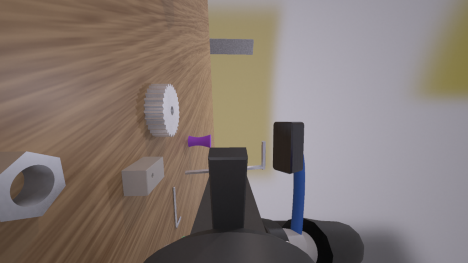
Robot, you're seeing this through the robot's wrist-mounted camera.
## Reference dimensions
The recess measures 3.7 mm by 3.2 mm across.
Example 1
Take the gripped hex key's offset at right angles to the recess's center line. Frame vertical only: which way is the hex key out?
Toward the top
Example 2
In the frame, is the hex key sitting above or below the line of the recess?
Above
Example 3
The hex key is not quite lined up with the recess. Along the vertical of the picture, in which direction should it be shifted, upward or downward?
Downward
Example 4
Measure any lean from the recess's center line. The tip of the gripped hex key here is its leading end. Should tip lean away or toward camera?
away
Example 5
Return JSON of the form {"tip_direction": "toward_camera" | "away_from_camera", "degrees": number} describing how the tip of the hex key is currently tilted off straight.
{"tip_direction": "toward_camera", "degrees": 3}
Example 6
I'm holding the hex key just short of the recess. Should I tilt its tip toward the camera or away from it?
Away from the camera.
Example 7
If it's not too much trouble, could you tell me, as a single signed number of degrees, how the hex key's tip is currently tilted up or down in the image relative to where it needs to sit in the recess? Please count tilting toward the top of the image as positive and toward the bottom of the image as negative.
-4°
